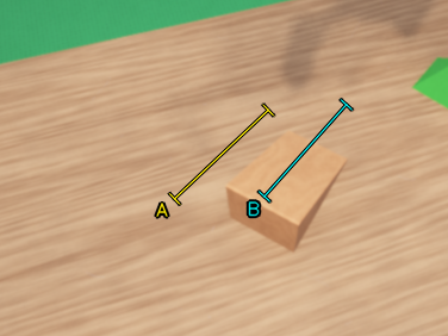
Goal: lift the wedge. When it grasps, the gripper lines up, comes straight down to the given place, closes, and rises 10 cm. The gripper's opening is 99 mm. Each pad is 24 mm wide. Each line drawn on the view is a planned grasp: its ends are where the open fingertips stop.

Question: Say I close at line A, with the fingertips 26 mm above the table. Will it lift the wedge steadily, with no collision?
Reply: No.
